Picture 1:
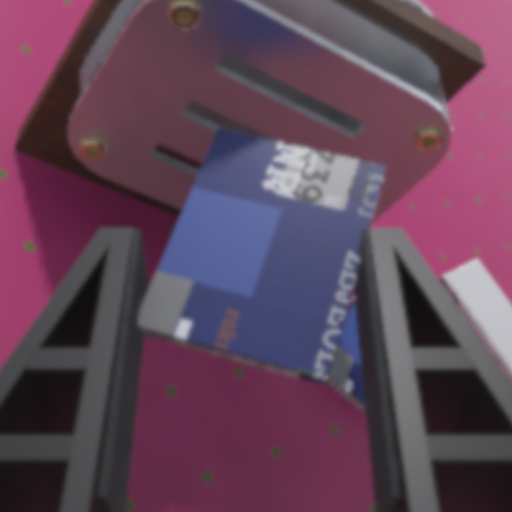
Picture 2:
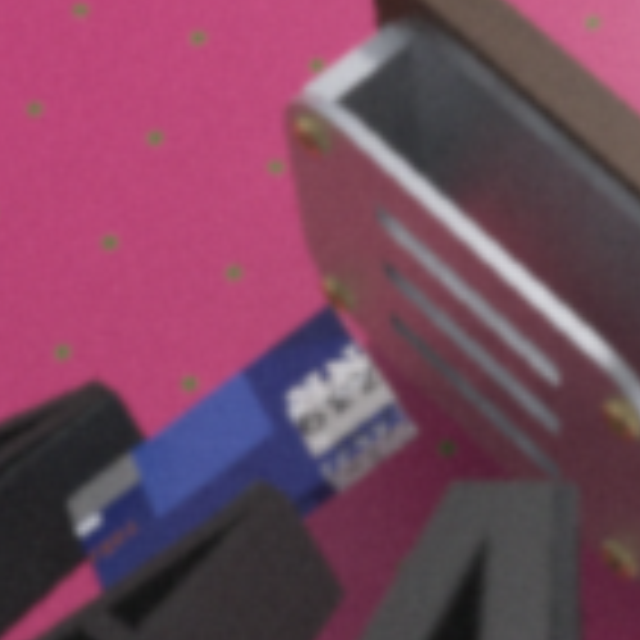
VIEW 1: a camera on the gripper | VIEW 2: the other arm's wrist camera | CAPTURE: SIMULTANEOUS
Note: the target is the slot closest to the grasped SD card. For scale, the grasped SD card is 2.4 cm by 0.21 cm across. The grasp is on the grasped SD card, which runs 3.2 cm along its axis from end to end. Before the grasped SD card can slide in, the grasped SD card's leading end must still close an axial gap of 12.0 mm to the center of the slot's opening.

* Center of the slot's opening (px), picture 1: [293, 98]
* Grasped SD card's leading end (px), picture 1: [300, 150]
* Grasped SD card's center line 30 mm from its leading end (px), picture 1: [233, 341]
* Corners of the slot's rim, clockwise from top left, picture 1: [226, 52], [368, 125], [354, 139], [214, 69]
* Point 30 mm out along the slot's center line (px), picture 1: [298, 254]
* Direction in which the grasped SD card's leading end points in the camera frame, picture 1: [0.30, -0.80, 0.53]
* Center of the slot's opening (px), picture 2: [465, 293]
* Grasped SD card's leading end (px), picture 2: [371, 365]
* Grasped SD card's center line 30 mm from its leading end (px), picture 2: [114, 560]
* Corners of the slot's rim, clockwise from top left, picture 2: [375, 201], [557, 368], [557, 386], [377, 221]
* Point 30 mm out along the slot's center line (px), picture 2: [223, 488]
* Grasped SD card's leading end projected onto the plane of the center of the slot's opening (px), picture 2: [466, 289]
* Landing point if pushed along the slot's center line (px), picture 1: [298, 94]
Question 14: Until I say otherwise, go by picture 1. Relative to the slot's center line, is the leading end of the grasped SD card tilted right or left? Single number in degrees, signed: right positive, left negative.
17
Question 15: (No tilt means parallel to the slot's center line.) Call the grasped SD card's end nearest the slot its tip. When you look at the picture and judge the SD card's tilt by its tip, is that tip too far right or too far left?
The tip is too far right.
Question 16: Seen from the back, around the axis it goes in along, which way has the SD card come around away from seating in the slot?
Counterclockwise
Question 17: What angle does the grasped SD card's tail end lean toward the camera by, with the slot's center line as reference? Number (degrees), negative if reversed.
-8
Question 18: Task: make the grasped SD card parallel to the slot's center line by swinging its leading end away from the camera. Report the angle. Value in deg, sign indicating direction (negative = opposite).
8
